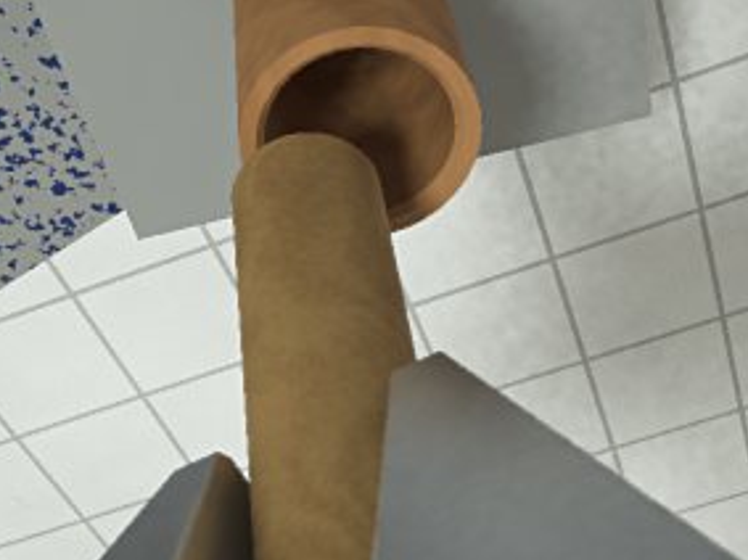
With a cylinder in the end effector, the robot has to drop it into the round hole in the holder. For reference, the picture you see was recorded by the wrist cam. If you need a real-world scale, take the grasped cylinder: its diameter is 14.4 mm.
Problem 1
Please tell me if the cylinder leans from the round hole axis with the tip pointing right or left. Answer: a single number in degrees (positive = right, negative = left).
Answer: -1

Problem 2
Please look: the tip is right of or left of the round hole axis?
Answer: Left

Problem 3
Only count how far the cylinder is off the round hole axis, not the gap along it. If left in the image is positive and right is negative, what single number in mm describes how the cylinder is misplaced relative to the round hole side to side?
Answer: +5.9 mm

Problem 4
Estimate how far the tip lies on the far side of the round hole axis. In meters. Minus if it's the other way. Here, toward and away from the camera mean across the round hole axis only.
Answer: 0.0042

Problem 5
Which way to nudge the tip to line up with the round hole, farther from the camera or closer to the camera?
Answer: Closer

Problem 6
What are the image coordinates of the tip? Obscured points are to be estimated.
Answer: (305, 186)

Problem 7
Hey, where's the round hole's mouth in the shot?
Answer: (360, 139)

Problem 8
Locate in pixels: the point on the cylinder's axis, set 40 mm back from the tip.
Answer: (346, 489)

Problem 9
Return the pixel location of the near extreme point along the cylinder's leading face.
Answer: (298, 140)

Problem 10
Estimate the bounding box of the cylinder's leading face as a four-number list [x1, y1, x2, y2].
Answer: [252, 140, 357, 229]

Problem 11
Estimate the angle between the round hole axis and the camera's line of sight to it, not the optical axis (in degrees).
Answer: 33°

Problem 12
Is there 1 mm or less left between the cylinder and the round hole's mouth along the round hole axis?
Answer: Yes

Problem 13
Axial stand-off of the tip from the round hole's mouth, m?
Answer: 0.0003 m

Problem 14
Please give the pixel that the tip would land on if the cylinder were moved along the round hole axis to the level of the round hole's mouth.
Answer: (305, 184)

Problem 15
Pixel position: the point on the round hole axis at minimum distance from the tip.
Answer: (361, 141)
